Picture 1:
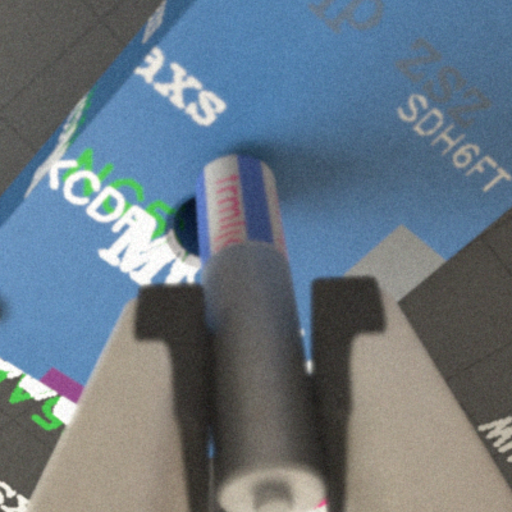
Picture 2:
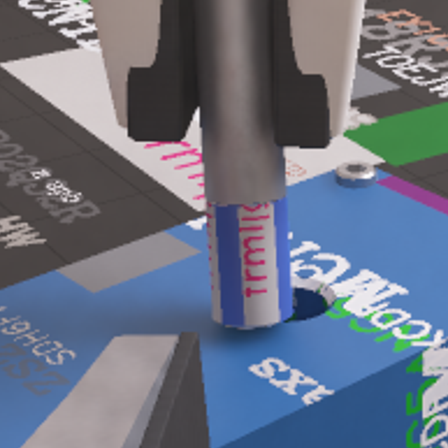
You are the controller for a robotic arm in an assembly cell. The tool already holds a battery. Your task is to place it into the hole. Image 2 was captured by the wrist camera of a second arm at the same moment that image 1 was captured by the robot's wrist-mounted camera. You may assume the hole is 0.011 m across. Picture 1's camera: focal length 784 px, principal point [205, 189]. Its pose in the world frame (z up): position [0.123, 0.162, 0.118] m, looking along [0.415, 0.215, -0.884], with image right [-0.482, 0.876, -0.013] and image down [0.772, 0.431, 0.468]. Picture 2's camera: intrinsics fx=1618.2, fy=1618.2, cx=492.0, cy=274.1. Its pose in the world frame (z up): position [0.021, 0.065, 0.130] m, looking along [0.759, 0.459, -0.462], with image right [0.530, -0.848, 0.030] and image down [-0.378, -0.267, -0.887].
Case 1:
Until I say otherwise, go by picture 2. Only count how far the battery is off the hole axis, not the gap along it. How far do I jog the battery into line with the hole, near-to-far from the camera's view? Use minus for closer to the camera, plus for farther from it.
+7.4 mm
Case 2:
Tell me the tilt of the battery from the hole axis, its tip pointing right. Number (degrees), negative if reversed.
1
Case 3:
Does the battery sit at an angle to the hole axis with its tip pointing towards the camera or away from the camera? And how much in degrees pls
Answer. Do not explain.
towards, 13°
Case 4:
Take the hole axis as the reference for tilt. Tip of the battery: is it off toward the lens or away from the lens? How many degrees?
Toward the lens, 13°
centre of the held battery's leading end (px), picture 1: [235, 183]
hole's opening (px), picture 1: [211, 231]
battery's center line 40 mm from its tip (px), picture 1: [268, 456]
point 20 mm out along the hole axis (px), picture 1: [210, 318]
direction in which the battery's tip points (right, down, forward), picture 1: [-0.05, -0.65, 0.76]
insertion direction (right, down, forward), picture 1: [0.01, -0.47, 0.88]
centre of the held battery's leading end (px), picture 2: [253, 318]
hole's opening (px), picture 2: [287, 298]
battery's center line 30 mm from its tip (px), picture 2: [239, 90]
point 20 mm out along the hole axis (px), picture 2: [283, 163]
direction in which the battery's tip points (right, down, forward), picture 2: [0.02, 0.97, 0.25]
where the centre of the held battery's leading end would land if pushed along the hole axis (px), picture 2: [253, 326]
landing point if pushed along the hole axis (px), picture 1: [234, 179]
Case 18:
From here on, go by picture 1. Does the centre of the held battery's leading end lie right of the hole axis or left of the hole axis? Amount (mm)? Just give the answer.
right, 3.3 mm
